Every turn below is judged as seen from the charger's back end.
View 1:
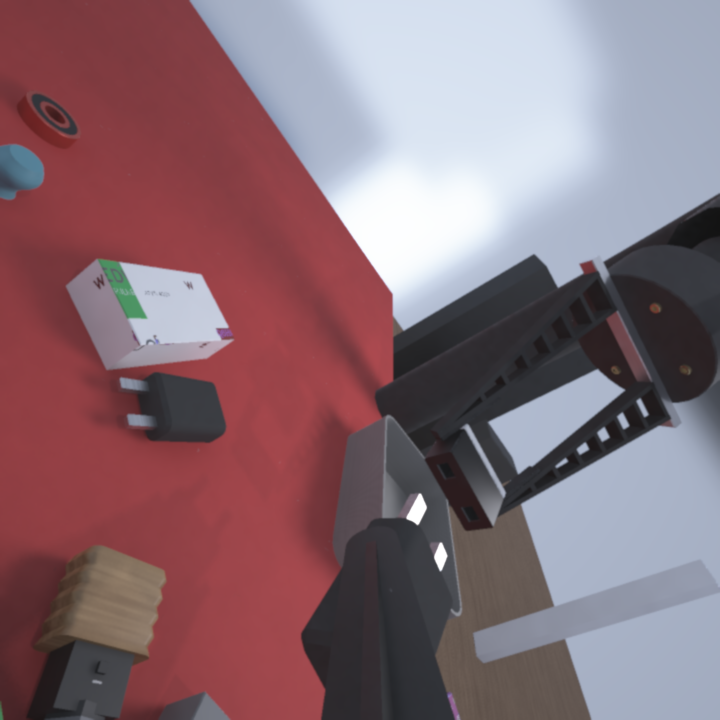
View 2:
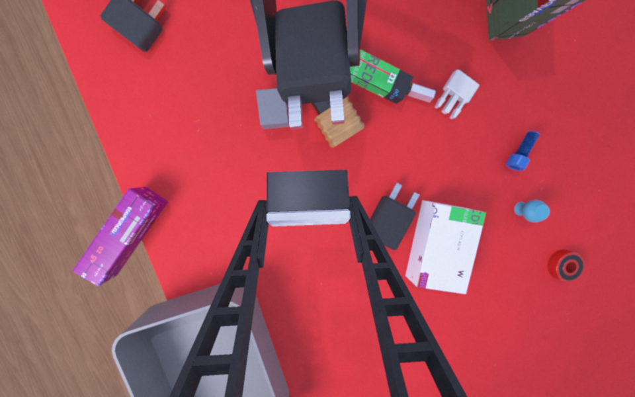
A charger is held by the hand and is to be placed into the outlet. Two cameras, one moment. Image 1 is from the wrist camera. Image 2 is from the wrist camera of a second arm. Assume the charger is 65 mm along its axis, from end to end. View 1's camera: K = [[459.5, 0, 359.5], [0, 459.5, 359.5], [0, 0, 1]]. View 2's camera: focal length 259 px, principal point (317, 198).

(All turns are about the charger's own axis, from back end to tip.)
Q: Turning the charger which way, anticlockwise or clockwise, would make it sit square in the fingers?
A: clockwise
